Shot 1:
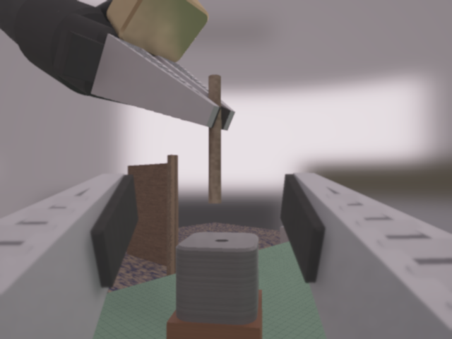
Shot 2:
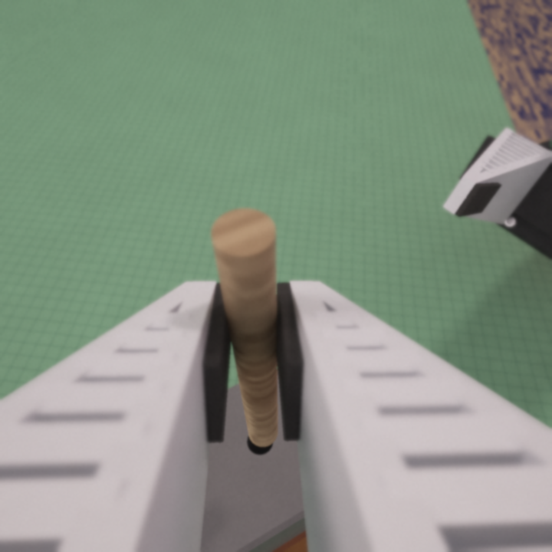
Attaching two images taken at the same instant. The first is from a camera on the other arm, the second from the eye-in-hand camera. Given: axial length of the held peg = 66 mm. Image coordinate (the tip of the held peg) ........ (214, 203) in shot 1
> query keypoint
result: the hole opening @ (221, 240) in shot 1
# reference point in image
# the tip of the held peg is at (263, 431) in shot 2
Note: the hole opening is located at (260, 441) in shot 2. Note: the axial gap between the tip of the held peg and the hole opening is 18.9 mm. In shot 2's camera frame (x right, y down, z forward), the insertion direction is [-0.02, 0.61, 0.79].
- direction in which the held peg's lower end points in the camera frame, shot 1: [0.00, 1.00, -0.07]
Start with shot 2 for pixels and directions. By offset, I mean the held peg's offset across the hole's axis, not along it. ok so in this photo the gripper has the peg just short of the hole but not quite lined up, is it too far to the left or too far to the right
too far to the right
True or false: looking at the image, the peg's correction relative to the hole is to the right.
False
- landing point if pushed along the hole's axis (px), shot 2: (263, 455)
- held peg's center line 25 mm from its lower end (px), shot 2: (258, 388)
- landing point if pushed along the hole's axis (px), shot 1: (215, 240)
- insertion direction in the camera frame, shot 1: [0.00, 1.00, -0.04]
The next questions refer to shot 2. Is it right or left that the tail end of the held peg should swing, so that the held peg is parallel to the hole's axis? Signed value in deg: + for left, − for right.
-1.5
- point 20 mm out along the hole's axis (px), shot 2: (259, 413)
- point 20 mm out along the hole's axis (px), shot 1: (221, 201)
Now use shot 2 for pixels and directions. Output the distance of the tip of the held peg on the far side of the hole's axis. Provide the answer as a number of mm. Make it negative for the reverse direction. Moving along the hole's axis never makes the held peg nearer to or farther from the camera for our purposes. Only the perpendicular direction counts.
-3.6
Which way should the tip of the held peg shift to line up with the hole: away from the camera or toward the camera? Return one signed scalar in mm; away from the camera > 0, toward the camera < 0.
3.6
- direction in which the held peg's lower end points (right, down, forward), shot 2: [0.01, 0.60, 0.80]
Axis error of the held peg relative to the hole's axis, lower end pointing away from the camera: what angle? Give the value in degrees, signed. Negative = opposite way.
1.0
